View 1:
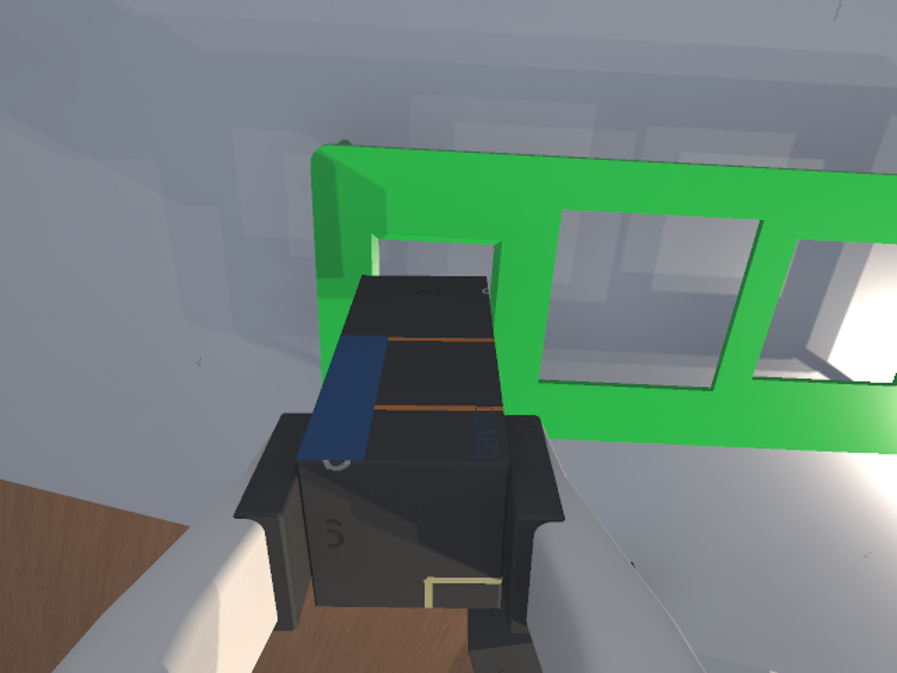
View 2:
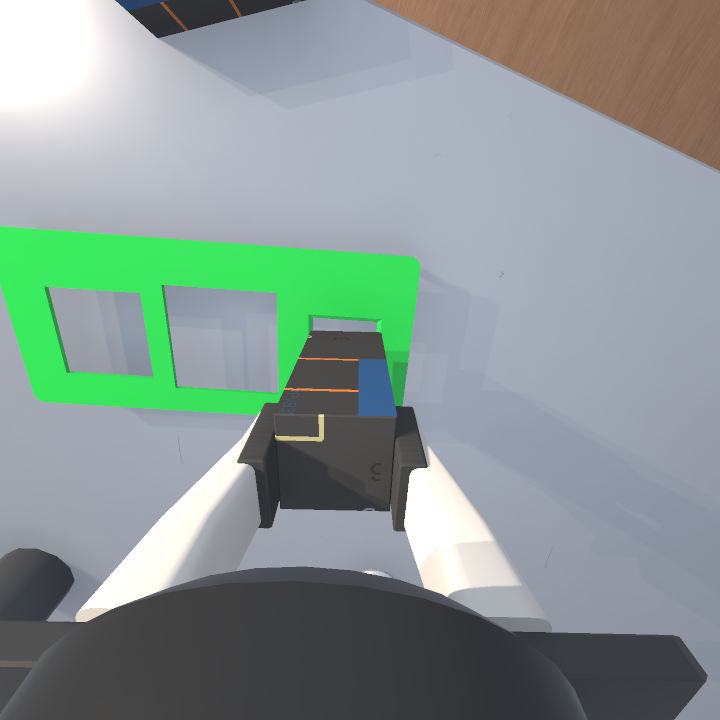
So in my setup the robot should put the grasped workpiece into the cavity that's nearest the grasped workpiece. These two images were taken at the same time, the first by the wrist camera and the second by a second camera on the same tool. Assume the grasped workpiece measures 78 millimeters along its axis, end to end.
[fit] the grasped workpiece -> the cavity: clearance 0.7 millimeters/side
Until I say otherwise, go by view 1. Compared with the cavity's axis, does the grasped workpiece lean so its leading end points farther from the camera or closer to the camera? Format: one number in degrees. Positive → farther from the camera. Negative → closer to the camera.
0

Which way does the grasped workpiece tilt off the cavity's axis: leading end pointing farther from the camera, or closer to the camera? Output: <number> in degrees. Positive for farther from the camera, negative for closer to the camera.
0

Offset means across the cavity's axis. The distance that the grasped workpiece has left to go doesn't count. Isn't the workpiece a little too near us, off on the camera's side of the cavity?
No

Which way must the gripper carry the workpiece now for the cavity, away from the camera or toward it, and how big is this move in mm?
Toward the camera, 1.3 mm.

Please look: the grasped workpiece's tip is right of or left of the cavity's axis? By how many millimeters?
Left, 2.0 mm

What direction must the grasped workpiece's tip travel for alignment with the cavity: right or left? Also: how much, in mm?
Right, 2.0 mm

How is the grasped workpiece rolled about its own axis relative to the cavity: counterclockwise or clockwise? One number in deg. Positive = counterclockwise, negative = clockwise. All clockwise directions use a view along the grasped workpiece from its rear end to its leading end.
2

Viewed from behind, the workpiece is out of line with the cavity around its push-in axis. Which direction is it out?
Counterclockwise
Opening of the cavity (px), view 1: [434, 296]
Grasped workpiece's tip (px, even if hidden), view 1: [424, 330]
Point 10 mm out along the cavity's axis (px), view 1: [433, 310]
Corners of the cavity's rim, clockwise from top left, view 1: [378, 240], [494, 246], [485, 348], [378, 343]
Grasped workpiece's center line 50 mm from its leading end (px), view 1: [414, 438]
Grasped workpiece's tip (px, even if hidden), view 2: [345, 363]
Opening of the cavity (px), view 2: [343, 350]
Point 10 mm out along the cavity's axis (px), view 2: [342, 357]
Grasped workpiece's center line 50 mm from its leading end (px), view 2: [340, 415]
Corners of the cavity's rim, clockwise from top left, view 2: [312, 318], [377, 322], [372, 381], [311, 377]
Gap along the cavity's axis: 21.1 mm
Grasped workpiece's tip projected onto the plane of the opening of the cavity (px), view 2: [347, 349]
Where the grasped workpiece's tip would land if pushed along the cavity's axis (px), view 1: [427, 300]
